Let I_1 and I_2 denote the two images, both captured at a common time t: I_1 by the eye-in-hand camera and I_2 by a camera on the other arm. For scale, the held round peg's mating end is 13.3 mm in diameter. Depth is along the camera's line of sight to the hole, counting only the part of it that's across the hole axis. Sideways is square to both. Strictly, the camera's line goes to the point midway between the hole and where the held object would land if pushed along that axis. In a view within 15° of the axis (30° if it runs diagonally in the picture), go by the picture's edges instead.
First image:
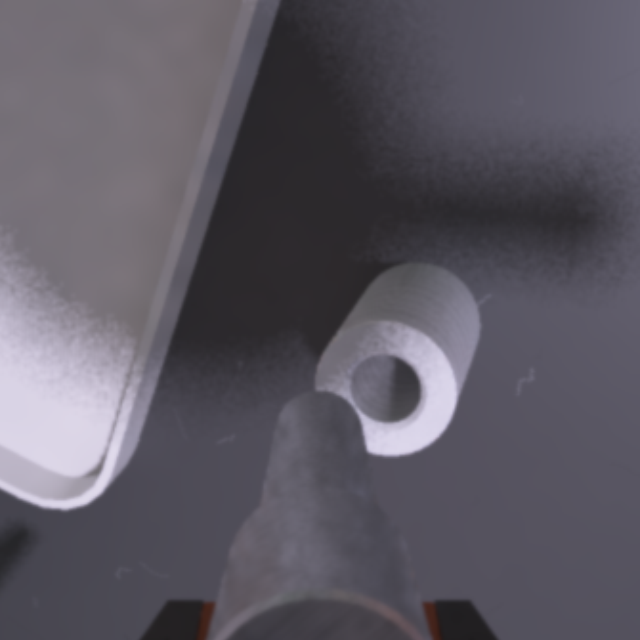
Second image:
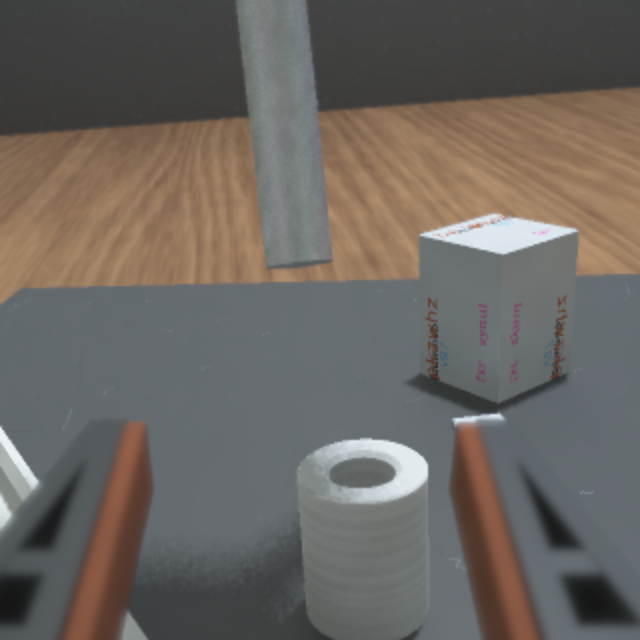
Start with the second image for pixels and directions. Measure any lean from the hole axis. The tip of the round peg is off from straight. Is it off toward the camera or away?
toward
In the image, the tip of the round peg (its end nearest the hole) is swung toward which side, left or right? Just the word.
right
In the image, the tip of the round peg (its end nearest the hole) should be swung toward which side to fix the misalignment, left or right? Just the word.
left
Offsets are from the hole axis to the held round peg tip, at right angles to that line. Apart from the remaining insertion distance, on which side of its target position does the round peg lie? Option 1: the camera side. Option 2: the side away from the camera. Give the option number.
2
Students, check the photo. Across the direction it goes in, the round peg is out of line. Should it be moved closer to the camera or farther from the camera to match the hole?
Closer
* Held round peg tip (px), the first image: [319, 435]
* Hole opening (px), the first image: [384, 392]
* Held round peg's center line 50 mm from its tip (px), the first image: [319, 547]
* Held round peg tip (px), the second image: [299, 264]
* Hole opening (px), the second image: [362, 468]
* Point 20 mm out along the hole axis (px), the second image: [358, 381]
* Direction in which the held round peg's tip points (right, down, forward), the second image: [0.11, 0.99, 0.10]
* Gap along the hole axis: 43 mm
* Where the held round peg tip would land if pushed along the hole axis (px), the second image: [312, 457]
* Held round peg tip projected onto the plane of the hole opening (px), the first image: [380, 331]
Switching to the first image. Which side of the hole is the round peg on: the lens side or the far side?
the lens side
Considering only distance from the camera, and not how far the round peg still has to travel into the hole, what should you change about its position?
Move it farther from the camera
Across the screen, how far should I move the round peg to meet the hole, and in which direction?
6 mm to the right
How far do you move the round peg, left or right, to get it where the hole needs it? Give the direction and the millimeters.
6 mm right
